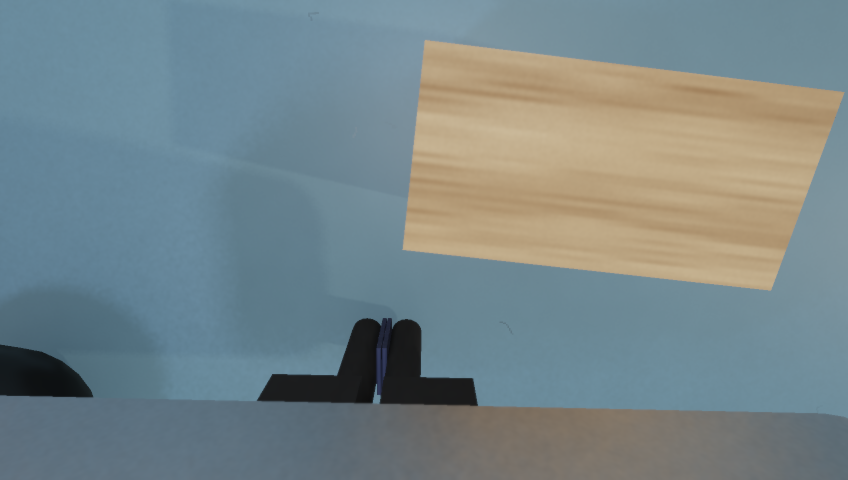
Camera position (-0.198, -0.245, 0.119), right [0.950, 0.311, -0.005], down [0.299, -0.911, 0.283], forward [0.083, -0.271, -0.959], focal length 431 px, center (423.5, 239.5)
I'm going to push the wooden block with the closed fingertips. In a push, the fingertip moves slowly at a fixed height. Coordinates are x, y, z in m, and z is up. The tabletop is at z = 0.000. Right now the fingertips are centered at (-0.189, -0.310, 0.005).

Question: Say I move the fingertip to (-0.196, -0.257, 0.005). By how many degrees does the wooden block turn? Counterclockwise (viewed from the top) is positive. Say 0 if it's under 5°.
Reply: -29

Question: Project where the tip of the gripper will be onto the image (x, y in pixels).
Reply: (418, 159)

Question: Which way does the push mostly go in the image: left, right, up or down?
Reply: up

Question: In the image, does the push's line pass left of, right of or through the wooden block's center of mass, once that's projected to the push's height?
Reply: Left of it
